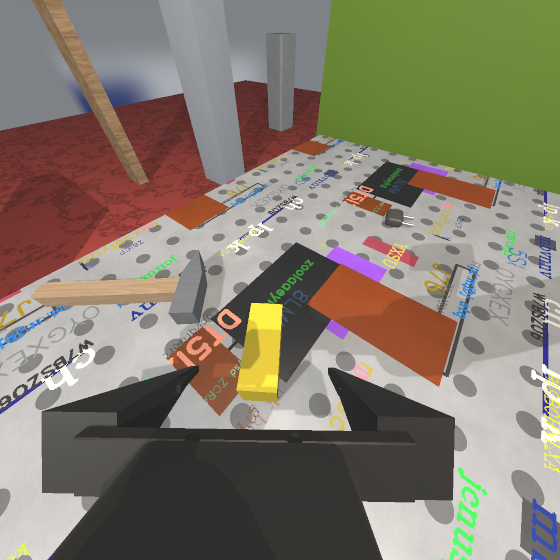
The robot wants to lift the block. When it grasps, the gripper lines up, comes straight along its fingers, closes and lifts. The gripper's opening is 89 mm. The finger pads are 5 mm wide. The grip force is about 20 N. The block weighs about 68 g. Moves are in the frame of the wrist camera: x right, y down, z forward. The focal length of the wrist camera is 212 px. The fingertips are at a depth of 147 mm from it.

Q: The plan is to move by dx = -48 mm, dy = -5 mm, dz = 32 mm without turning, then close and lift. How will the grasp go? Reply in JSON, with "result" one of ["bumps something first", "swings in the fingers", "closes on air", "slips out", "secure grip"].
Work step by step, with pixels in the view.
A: Open fingertips: (156, 347) and (261, 348)
Their height above the table: 25 mm
Way in: a finger hits the block at (260, 358).
Answer: {"result": "bumps something first"}
